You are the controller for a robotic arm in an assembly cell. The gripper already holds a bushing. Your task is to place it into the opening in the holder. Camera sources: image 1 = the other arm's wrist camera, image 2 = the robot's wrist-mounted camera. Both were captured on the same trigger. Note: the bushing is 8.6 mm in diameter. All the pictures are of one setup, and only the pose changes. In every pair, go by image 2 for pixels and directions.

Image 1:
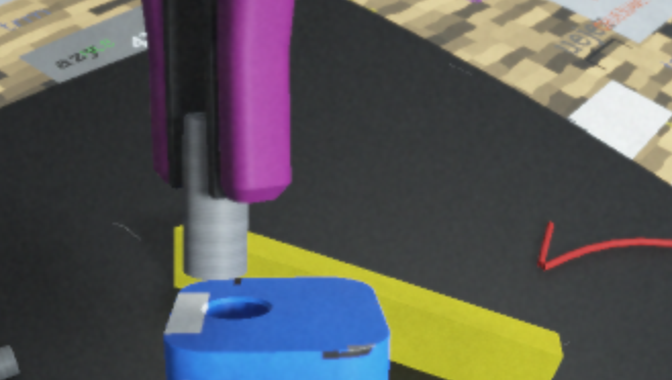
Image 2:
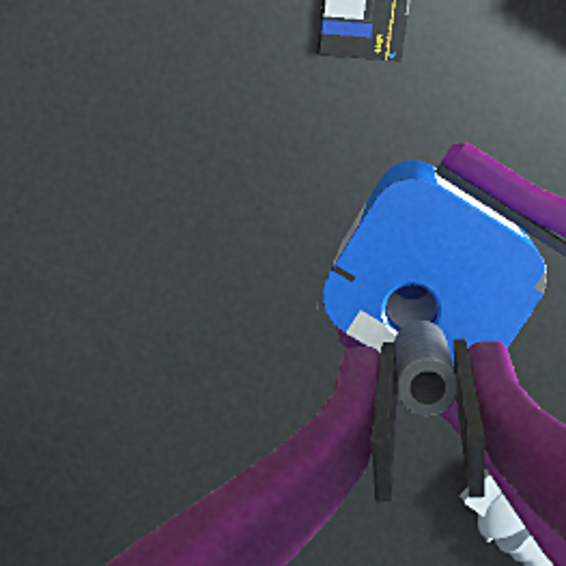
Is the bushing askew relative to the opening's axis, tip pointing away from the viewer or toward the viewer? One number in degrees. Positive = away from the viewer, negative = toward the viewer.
2
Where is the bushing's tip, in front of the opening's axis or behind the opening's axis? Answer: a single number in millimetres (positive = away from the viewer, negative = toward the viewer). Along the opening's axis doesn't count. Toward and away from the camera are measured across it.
4
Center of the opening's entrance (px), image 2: (411, 311)
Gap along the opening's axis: 6 mm

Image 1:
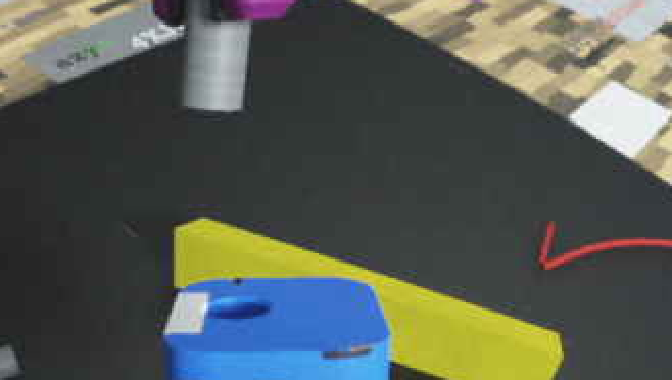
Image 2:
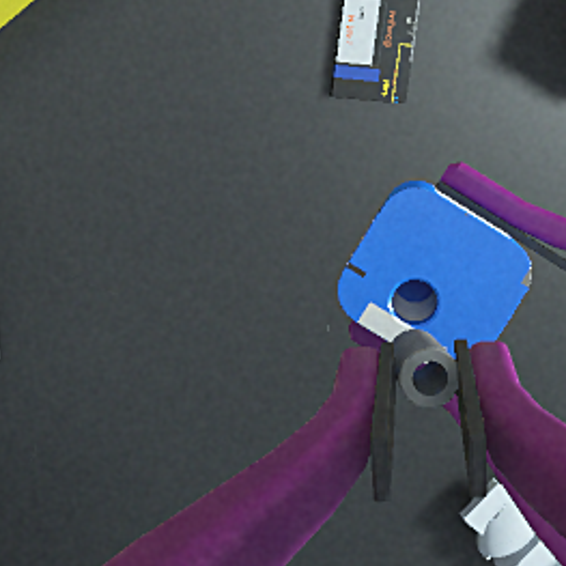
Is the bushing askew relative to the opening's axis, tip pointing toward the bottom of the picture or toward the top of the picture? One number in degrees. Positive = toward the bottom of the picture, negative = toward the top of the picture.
5
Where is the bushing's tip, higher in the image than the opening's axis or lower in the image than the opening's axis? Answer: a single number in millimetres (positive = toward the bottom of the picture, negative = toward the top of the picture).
3
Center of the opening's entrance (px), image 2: (414, 303)
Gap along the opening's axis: 28 mm
